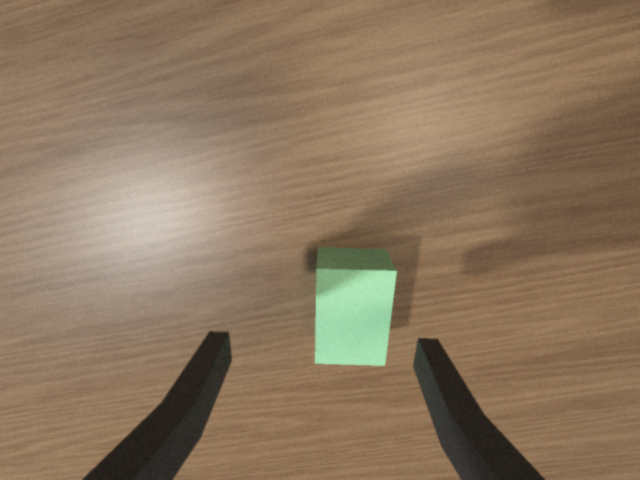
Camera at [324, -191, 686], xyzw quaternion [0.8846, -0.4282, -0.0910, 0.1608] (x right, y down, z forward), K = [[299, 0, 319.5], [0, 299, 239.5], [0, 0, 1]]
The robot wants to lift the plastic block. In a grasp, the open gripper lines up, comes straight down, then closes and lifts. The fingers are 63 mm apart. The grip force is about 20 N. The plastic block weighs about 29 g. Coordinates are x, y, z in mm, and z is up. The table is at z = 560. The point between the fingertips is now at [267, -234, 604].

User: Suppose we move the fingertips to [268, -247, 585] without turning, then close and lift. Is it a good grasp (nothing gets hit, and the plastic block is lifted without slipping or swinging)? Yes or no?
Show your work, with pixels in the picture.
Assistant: Open fingertips: [273, 326] and [427, 331]
Their height above the table: 25 mm
Way in: clear.
Between the pads: nothing. They close 3 mm short of it.
Answer: No
